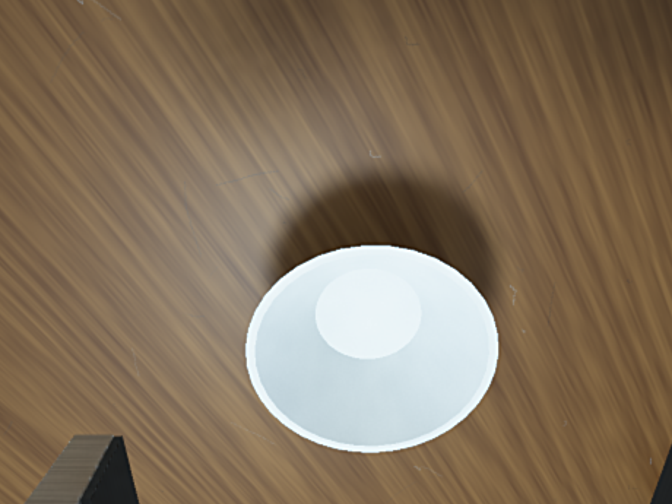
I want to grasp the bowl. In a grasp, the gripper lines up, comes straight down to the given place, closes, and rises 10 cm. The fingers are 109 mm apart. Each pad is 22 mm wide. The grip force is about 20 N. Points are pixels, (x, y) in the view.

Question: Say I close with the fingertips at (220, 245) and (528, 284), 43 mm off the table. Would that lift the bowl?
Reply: No
